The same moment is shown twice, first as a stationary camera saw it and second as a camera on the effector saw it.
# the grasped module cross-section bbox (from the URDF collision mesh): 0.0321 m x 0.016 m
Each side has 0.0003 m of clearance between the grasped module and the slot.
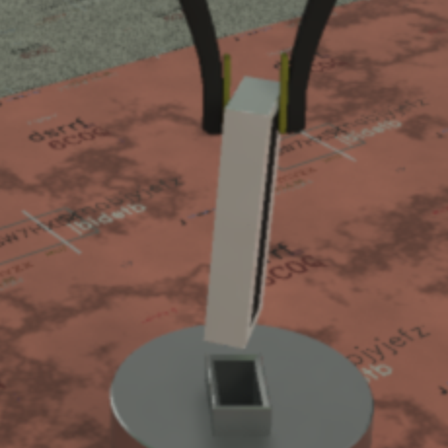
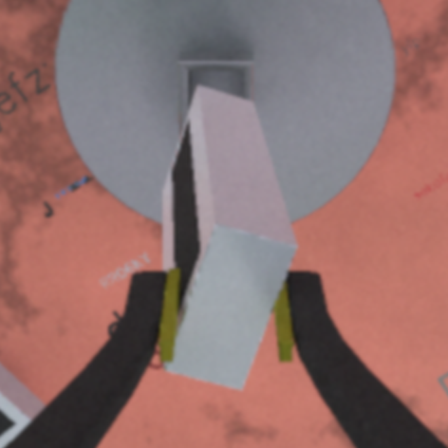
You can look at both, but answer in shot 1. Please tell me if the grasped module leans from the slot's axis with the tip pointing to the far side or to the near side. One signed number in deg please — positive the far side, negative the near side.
-0.4

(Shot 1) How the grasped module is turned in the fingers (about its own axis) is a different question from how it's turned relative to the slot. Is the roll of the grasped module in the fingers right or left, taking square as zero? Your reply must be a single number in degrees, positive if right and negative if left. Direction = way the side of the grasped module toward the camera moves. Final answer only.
-18.4

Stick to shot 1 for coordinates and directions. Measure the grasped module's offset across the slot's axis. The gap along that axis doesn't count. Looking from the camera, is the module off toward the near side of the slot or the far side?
Far side

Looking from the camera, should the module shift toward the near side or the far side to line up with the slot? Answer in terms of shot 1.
Near side

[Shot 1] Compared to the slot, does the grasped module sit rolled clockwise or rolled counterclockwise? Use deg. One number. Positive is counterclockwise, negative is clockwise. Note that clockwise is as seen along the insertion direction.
-18.4

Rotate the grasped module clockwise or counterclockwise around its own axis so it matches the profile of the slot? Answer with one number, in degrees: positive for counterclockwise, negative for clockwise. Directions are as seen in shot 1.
+18.4

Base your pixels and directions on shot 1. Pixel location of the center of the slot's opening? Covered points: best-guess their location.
(237, 379)

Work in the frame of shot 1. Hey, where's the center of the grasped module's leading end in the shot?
(233, 324)

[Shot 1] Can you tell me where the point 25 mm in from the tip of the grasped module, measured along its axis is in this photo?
(239, 268)

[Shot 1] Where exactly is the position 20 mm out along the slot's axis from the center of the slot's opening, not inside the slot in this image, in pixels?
(239, 336)

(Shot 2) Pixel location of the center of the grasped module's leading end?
(207, 146)

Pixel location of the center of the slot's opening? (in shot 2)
(216, 124)

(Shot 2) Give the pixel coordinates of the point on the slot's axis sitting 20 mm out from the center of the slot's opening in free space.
(215, 145)

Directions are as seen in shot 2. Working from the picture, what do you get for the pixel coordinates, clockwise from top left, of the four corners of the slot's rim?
(187, 71), (244, 71), (243, 176), (189, 176)

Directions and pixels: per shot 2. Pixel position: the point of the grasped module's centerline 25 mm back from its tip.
(211, 177)

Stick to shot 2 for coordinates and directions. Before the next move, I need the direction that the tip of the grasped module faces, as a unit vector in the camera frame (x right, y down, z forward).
[-0.06, -0.37, 0.93]

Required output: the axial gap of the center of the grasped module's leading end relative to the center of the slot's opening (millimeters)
25 mm

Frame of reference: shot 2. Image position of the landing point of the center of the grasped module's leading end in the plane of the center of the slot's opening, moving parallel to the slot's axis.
(208, 120)

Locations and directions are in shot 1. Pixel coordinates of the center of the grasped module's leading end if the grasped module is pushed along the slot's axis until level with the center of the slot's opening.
(231, 377)
